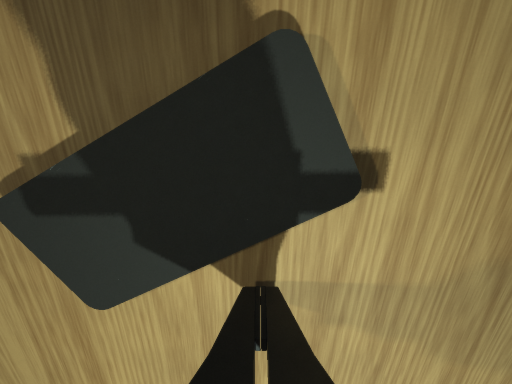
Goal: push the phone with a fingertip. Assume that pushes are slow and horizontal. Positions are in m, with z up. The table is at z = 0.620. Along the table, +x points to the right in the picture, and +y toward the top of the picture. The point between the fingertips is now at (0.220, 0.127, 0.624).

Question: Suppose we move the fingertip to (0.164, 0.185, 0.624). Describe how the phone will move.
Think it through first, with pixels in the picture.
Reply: The push goes from (260, 291) to (123, 181).
In the picture, it goes mostly left.
The center of mass is at (176, 196).
The push's line passes below the center of mass.
Pushing left, below the center of mass, turns it clockwise.
Answer: It slides, and turns clockwise by about 35° (seen from above).

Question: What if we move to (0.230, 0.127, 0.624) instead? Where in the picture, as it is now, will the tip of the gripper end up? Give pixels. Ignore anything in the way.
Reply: (280, 291)
